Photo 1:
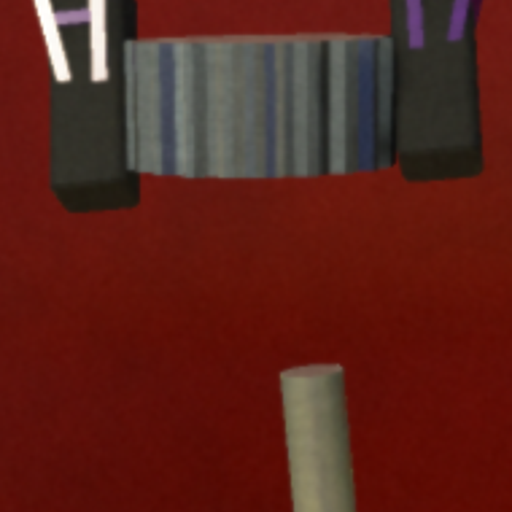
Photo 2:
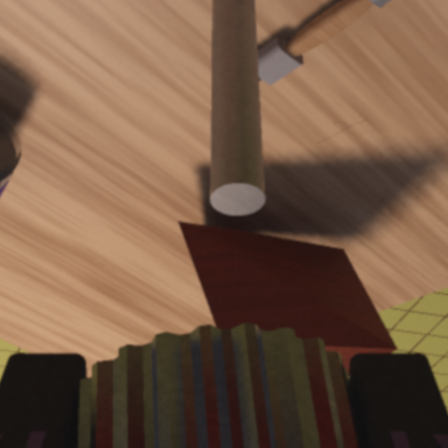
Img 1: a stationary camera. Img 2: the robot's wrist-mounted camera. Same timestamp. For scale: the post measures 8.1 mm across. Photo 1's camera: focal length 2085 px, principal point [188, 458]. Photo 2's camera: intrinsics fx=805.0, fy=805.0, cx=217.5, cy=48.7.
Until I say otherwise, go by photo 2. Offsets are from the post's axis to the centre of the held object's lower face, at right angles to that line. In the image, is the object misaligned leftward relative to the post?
Yes
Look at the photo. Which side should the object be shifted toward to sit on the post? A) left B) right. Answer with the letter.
B
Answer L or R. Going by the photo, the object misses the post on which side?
L
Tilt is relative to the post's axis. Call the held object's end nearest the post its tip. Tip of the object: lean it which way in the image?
Right
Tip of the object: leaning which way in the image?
Left
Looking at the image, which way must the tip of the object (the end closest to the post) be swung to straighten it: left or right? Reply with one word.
right
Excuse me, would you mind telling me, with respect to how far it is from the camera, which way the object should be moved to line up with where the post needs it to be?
Nearer the camera
